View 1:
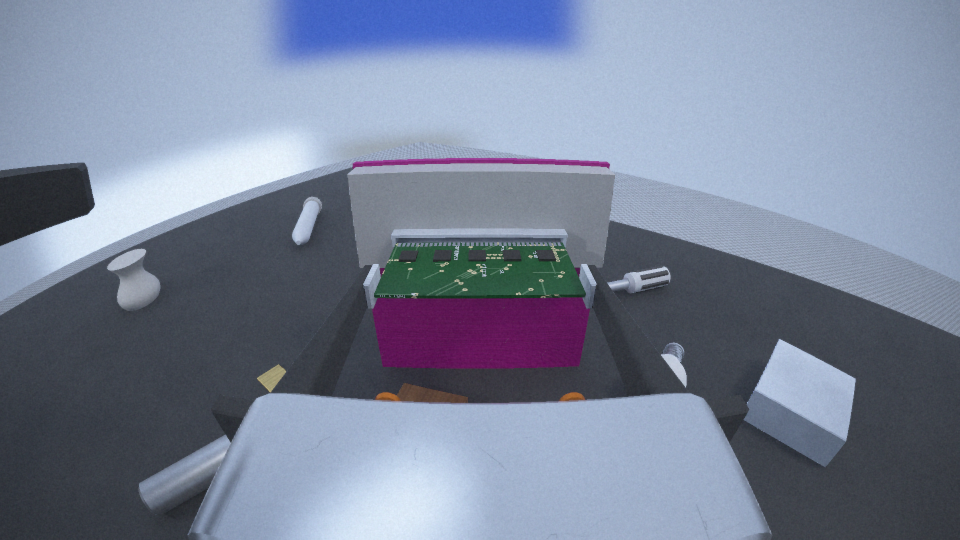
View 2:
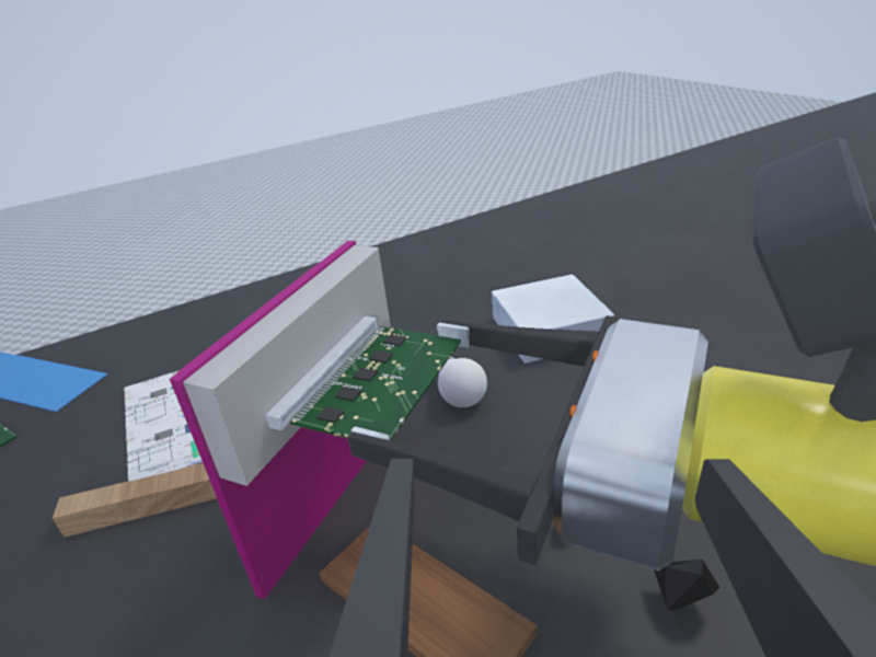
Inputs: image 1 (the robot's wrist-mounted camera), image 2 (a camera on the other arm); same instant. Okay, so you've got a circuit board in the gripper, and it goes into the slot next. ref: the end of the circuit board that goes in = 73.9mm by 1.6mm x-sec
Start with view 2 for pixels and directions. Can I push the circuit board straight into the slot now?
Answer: Yes. It's lined up and straight, so slide it straight in.
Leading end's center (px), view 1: [479, 243]
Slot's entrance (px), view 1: [479, 240]
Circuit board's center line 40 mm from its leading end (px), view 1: [480, 291]
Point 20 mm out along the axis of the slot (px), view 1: [479, 261]
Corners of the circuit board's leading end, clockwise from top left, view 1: [399, 242], [559, 242], [558, 245], [399, 246]
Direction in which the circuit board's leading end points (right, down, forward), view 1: [-0.01, -0.47, 0.88]
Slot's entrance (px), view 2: [333, 368]
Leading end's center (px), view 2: [338, 370]
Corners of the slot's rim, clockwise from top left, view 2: [374, 322], [375, 328], [283, 424], [281, 418]
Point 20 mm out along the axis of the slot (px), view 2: [372, 376]
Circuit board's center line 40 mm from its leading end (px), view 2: [420, 386]
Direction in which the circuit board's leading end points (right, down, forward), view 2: [-0.91, -0.14, 0.39]
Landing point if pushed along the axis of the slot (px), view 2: [333, 368]
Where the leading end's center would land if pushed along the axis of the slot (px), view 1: [479, 241]
